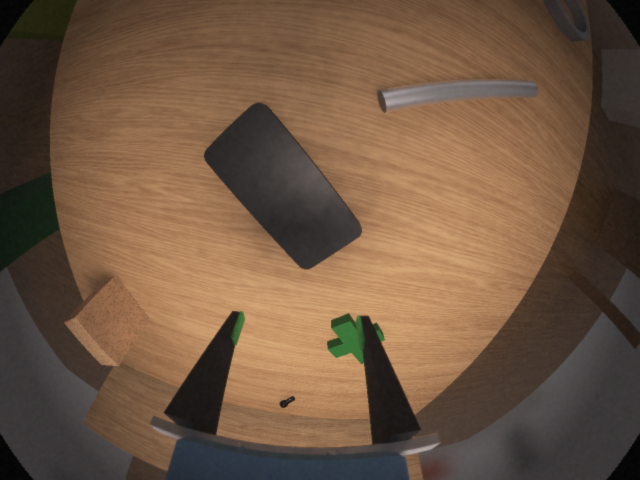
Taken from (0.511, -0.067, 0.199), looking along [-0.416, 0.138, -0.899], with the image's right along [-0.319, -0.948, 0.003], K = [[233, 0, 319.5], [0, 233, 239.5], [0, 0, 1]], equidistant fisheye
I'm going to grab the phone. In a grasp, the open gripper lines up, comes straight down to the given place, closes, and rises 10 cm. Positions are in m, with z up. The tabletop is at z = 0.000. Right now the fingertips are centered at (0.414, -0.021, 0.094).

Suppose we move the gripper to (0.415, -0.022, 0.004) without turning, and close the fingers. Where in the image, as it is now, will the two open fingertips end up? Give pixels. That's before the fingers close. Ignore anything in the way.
(270, 248) and (344, 250)

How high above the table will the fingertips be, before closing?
0.004 m

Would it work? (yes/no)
no
